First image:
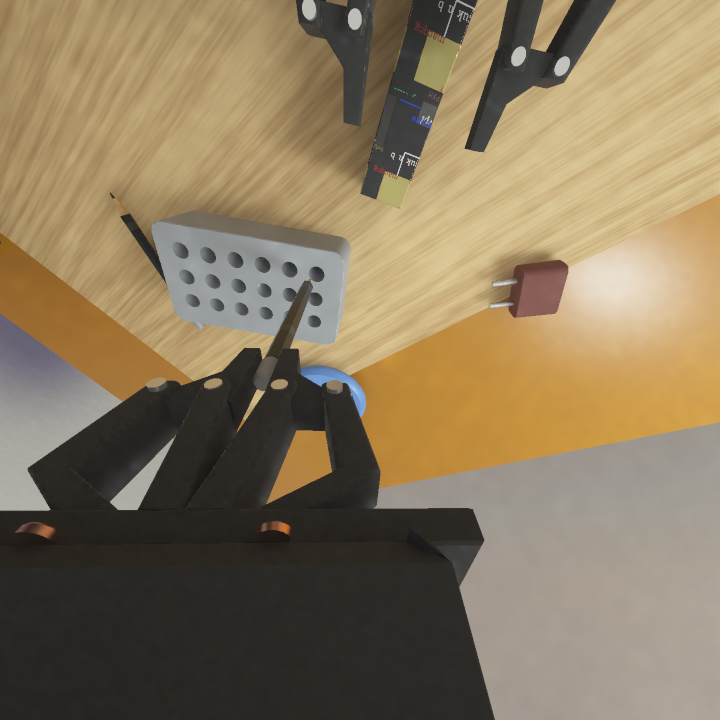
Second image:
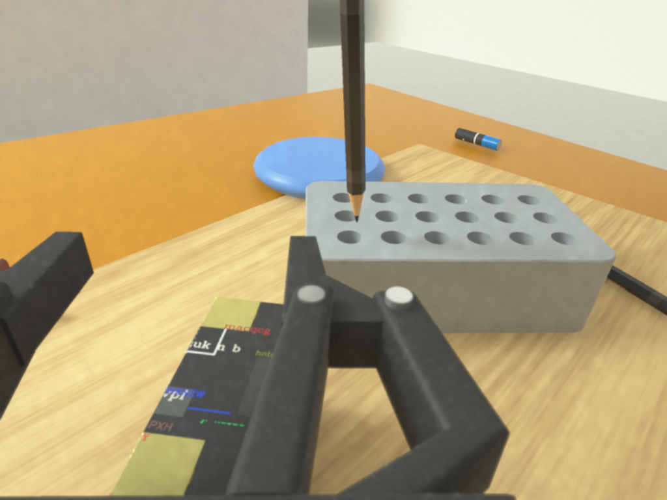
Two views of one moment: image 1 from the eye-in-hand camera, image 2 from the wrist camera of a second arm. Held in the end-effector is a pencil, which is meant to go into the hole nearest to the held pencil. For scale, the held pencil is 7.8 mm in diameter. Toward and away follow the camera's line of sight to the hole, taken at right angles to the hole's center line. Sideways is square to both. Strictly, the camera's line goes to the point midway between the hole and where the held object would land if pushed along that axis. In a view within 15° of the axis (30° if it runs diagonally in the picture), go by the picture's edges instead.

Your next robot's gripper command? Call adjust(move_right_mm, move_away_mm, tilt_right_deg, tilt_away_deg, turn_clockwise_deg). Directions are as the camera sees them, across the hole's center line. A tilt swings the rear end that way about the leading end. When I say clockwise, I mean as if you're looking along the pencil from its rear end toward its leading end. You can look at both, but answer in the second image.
adjust(-2.7, -1.8, 5, 7, 0)
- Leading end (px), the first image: (310, 279)
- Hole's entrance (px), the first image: (316, 274)
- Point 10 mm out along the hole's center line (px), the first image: (313, 279)
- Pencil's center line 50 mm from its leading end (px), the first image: (298, 305)
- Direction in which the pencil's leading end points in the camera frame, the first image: [-0.03, -0.53, 0.85]
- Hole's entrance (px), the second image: (349, 236)
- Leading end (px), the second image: (356, 221)
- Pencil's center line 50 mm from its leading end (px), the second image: (354, 109)
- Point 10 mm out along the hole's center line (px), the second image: (351, 216)
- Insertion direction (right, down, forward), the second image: [-0.04, 0.84, 0.55]
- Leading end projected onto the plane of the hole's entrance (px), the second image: (355, 235)
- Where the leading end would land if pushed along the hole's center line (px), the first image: (312, 275)
